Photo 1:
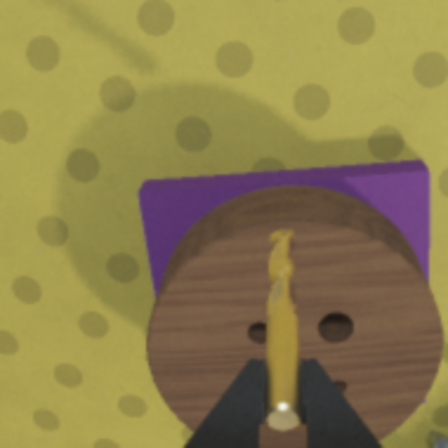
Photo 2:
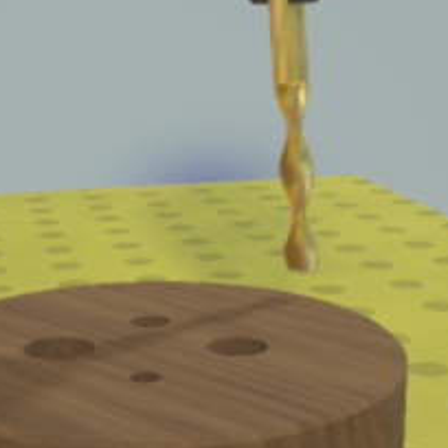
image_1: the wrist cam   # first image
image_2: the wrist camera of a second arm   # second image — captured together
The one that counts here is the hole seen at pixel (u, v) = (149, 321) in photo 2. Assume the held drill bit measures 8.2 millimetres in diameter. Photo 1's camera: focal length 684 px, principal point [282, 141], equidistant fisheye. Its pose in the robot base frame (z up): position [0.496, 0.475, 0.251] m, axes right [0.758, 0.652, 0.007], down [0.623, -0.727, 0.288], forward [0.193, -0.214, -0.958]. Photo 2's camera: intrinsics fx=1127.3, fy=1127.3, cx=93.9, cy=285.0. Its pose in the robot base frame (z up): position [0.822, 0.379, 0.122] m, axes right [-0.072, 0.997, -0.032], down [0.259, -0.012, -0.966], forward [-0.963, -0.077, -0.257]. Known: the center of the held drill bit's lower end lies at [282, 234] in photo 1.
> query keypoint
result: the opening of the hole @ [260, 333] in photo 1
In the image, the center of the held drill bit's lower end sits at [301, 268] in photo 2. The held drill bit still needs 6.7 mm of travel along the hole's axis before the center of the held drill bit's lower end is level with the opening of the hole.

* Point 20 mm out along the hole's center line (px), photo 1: [258, 366]
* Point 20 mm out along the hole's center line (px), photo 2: [148, 235]
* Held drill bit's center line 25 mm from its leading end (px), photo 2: [296, 166]
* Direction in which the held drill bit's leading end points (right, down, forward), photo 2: [0.11, 0.94, 0.31]
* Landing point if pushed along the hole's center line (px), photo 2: [301, 295]
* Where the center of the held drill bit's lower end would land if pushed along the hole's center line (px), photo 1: [282, 226]
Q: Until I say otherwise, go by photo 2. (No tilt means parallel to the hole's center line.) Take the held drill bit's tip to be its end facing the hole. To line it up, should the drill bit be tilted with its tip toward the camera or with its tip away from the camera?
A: Tilt it 4° with its tip toward the camera.
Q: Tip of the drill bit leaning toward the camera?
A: No
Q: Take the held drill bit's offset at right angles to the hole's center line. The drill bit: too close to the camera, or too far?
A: Too far
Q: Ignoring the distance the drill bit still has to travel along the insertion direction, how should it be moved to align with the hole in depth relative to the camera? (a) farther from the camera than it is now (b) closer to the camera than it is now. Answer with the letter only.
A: b
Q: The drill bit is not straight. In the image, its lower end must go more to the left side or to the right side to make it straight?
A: left
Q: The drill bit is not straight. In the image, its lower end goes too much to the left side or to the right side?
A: right
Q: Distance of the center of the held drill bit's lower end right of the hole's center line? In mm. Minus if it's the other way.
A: 35.3
